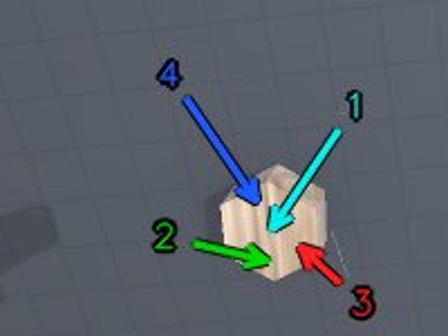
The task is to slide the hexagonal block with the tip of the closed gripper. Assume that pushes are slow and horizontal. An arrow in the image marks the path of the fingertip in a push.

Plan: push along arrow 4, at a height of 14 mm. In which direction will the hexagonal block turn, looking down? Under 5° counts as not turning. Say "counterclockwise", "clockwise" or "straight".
straight
